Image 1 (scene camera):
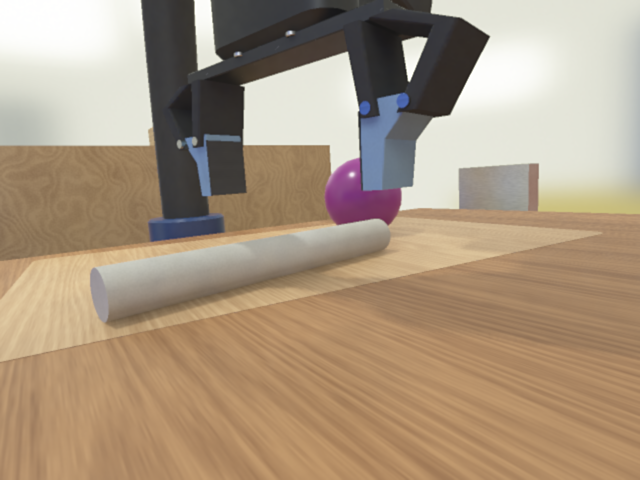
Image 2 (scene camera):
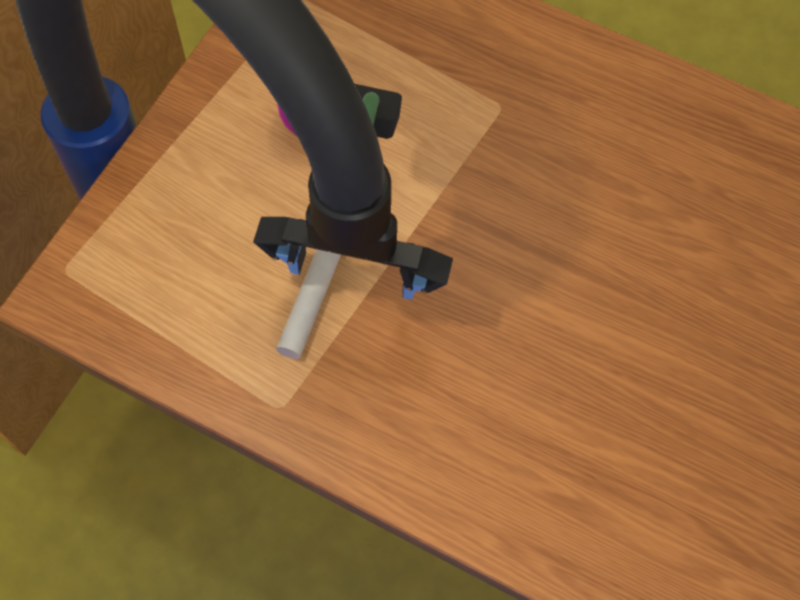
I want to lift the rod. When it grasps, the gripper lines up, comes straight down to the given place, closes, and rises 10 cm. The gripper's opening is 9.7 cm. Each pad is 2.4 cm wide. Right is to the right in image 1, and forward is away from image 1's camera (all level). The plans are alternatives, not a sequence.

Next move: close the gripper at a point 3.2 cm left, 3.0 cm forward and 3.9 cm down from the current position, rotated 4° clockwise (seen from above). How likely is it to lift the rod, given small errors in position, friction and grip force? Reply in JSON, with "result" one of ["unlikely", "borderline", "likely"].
{"result": "likely"}

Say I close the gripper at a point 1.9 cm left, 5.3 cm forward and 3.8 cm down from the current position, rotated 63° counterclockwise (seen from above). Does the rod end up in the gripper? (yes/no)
no

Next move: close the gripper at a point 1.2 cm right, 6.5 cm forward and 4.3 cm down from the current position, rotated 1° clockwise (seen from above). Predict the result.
It's held firmly, and lifts cleanly.
